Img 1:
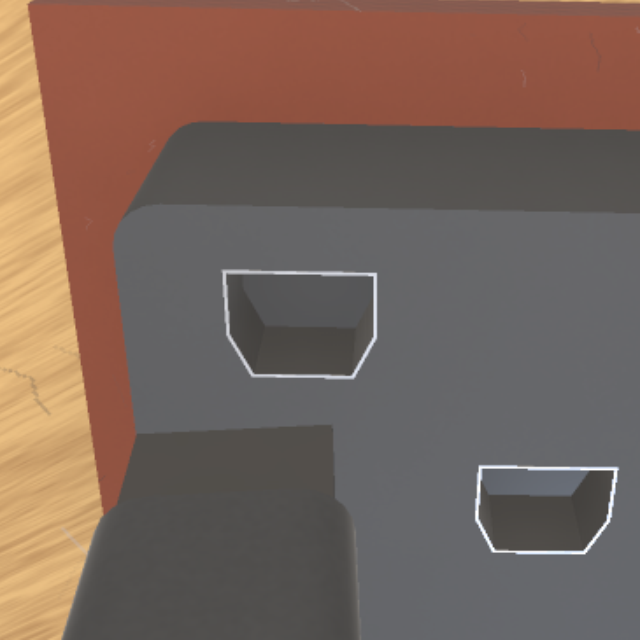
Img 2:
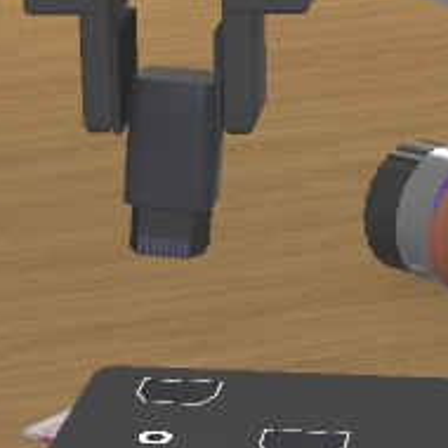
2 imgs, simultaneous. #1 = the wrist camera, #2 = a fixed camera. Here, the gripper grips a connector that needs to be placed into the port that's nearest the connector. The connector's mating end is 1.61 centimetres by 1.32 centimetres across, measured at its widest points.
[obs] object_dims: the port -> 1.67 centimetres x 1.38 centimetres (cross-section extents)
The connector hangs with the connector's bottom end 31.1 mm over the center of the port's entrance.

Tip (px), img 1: (240, 491)
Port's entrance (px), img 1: (301, 325)
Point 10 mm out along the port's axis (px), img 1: (292, 376)
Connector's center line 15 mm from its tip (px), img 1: (225, 627)
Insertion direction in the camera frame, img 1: [0.00, -0.44, 0.90]
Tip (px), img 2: (167, 249)
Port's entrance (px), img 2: (177, 391)
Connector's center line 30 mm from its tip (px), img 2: (177, 109)
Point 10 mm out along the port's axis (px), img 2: (177, 348)
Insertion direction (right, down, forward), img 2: [0.05, 0.92, 0.38]
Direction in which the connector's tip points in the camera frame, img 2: [-0.04, 0.93, 0.35]
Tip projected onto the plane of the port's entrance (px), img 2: (170, 386)
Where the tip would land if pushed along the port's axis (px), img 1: (281, 302)
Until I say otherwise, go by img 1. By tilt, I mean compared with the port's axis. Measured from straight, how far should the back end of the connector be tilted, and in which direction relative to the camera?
4°, away from the camera
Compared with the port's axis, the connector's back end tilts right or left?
Right
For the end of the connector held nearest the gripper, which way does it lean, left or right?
right
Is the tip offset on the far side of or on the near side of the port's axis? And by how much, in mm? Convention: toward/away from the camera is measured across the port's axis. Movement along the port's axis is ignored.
Near side, 2.6 mm
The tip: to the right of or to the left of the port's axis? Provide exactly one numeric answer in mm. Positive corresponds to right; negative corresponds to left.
-2.7
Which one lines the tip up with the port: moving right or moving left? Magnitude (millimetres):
Right, 2.7 mm
